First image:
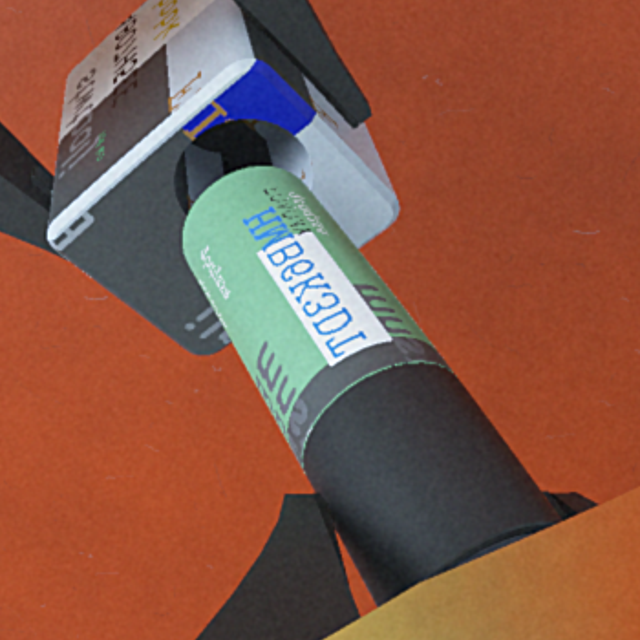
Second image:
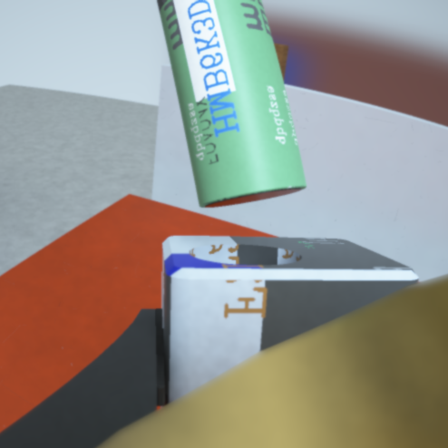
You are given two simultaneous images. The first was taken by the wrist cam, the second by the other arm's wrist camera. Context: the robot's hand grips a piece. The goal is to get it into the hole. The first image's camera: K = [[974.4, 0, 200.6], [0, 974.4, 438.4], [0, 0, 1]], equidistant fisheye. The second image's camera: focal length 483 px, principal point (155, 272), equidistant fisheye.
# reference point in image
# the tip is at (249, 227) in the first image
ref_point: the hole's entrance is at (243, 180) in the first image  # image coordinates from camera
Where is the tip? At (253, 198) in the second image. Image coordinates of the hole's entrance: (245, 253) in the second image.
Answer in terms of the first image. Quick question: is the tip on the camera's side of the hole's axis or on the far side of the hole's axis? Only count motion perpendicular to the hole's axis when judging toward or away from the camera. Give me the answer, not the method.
Far side

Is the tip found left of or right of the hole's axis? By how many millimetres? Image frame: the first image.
Left, 0.5 mm
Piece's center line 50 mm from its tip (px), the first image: (403, 460)
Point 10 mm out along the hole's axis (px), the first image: (250, 214)
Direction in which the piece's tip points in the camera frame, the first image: [-0.31, -0.67, 0.67]
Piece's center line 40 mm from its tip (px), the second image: (211, 10)
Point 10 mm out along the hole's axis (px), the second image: (247, 201)
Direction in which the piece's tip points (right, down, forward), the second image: [0.18, 0.98, 0.05]
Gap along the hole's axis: 10.4 mm
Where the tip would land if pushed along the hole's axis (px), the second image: (251, 252)
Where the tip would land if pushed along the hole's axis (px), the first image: (242, 191)

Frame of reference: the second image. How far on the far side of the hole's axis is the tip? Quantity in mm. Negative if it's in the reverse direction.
1.6
